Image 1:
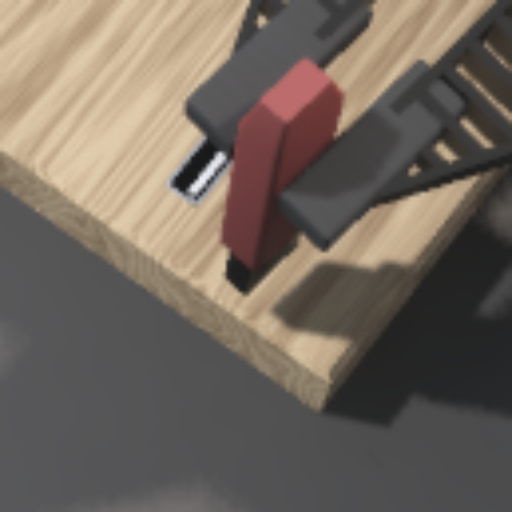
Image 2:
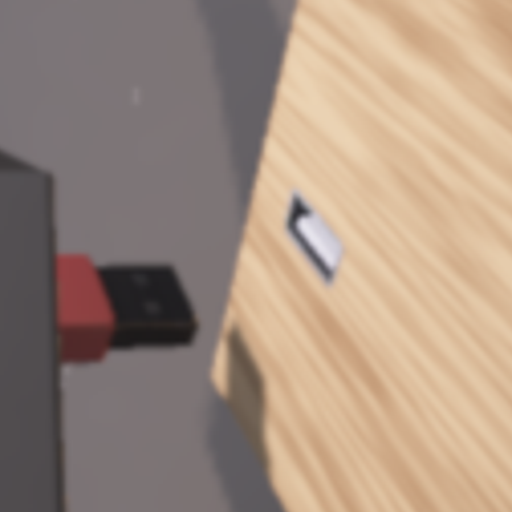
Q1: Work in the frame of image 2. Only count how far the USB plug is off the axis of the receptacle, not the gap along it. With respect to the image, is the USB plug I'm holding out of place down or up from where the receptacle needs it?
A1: down

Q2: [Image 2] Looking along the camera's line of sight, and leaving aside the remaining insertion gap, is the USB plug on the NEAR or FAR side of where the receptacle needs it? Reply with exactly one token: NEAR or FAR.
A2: FAR

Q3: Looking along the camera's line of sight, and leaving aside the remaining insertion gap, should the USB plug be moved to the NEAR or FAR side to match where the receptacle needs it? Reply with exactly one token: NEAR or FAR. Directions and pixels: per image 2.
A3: NEAR

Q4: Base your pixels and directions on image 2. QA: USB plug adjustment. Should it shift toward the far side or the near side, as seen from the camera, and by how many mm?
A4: Near side, 19.8 mm

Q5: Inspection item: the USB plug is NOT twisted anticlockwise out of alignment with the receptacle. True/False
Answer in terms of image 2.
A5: True

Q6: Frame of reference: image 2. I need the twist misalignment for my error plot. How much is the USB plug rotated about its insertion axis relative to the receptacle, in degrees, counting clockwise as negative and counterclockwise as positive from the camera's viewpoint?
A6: -7°
